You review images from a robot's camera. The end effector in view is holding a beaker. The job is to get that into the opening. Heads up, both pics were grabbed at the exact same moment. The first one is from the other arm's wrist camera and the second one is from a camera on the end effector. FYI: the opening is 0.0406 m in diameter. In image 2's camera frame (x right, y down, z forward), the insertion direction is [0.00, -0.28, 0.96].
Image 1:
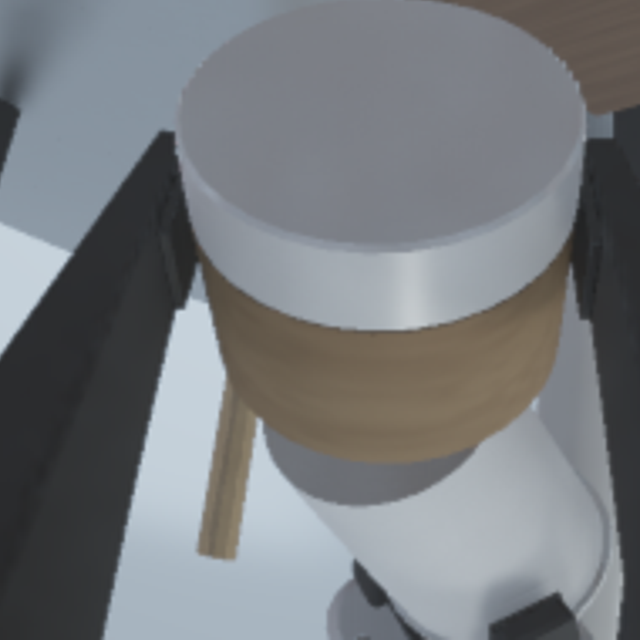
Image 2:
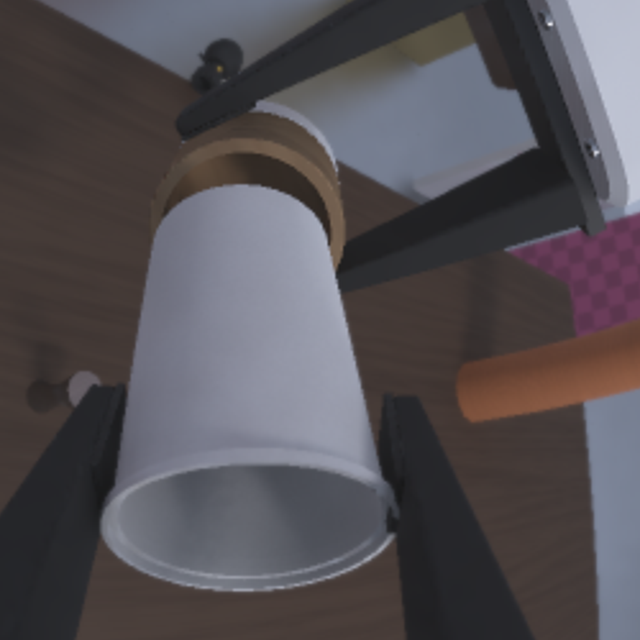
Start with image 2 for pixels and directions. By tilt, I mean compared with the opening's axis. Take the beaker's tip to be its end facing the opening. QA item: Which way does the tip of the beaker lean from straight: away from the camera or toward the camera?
The tip leans 17° toward the camera.
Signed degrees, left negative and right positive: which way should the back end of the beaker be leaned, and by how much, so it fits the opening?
-8°
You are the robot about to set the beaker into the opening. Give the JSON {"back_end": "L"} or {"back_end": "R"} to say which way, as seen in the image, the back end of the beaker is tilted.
{"back_end": "R"}
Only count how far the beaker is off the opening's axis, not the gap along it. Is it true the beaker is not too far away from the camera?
Yes
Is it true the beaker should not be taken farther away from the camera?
No
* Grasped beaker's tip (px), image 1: (378, 397)
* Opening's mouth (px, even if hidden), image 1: (388, 325)
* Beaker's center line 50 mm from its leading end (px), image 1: (473, 522)
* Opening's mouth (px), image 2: (245, 234)
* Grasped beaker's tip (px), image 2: (240, 255)
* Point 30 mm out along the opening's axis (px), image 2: (234, 291)
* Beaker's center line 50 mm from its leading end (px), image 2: (247, 452)
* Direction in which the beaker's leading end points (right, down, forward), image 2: [-0.09, -0.56, 0.82]
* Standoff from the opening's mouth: 16.9 mm
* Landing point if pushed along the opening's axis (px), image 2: (246, 225)
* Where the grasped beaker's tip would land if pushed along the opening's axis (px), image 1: (374, 330)
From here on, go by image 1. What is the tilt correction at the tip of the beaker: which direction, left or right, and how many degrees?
Right, 18°
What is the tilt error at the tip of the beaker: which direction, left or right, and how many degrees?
Left, 18°
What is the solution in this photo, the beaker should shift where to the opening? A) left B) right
B
